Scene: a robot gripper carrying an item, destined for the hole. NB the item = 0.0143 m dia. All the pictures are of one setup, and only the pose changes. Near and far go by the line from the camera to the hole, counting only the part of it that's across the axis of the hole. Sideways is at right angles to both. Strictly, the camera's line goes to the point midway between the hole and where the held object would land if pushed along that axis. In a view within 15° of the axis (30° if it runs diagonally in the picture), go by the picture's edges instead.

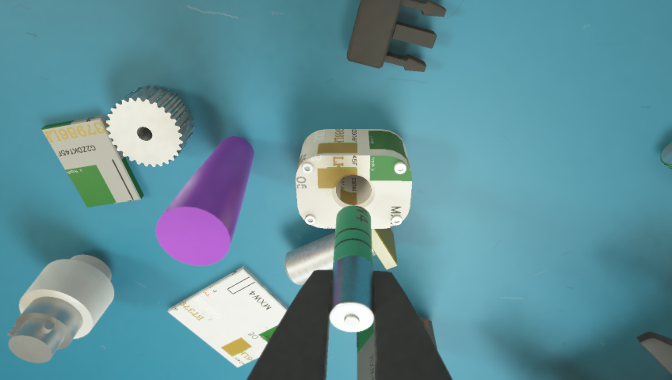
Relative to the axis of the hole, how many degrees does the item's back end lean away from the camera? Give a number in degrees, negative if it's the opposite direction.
3
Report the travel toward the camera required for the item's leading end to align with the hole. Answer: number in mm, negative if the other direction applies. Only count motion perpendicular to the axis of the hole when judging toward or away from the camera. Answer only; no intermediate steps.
3.8
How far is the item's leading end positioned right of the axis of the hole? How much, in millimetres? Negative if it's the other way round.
-0.1
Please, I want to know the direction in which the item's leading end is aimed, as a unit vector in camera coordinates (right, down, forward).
[0.04, -0.57, 0.82]

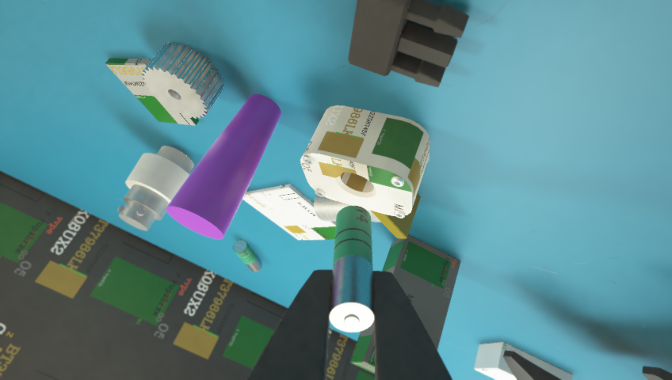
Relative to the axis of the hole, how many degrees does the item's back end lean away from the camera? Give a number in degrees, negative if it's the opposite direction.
-30
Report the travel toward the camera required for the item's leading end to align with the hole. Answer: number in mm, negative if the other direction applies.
-1.5
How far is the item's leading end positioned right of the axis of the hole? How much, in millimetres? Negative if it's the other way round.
4.5
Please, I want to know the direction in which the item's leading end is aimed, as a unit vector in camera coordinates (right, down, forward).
[0.04, -0.57, 0.82]

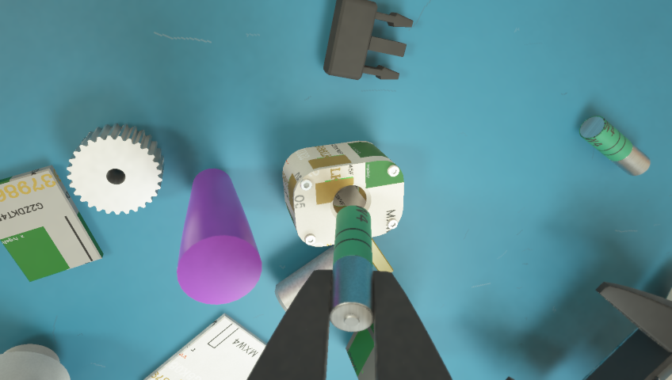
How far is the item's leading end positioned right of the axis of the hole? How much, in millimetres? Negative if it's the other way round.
-2.9
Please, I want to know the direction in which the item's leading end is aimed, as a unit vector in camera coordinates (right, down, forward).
[0.04, -0.57, 0.82]
